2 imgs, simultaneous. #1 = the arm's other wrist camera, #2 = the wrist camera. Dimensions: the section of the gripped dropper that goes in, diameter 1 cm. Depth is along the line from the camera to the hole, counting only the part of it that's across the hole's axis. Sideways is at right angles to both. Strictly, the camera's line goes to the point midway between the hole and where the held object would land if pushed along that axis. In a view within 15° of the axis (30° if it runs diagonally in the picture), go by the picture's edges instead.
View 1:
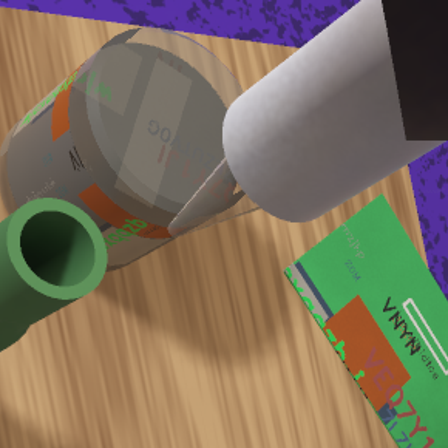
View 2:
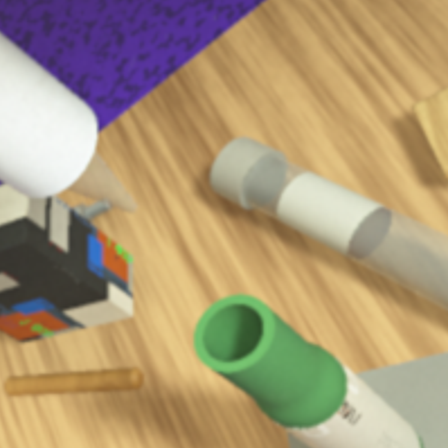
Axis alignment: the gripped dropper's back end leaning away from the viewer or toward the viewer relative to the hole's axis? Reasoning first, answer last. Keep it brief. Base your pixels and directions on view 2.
Tip at (132, 207)
30 mm back along its center line: (36, 137)
If it were straight, that would be at (36, 125)
The difference has a component of 6.9 px toward the viewer
At about 4.12 px/mm, that's 6.9 / 4.12 = 1.7 mm
Its back end leans asin(1.7 / 30) = 3° that way, so its tip points away from the viewer
Answer: toward
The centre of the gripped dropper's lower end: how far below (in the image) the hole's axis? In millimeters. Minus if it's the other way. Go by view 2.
-6.0
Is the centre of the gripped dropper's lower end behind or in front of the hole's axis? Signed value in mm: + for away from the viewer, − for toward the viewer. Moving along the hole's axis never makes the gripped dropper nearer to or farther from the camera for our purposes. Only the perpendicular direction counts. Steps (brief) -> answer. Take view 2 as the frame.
View 2: tip at (132, 207), hole at (232, 332)
View 1: tip at (174, 230), hole at (58, 248)
Let g be the gap along the axis, d the offset away from view 2's camera, and s the offset downward in view 2
s ≈ -6.0 mm
In view 2 it looks 27.9 mm out along the axis: 0.53 g + 0.85 d + 0.03 s = 27.9
In view 1 it looks 6.3 mm across the axis (down is positive): 0.98 d + 0.18 s = 6.3
Solving: g = 40.9 mm, d = 7.5 mm
Answer: 7.5
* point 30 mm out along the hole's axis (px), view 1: (144, 193)
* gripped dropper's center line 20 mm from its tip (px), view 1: (254, 175)
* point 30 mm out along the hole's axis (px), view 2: (164, 278)
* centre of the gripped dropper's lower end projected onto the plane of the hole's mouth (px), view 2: (229, 291)
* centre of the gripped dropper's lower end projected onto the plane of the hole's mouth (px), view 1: (49, 301)
